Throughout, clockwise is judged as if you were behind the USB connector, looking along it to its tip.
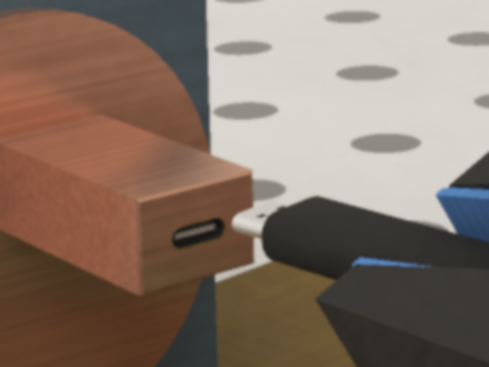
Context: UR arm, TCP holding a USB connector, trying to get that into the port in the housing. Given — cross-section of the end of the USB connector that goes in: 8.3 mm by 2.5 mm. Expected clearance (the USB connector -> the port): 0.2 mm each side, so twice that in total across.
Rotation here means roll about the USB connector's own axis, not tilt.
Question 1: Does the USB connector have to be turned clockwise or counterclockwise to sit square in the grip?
counterclockwise
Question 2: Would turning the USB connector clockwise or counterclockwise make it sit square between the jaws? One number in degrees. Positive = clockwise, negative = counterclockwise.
-23
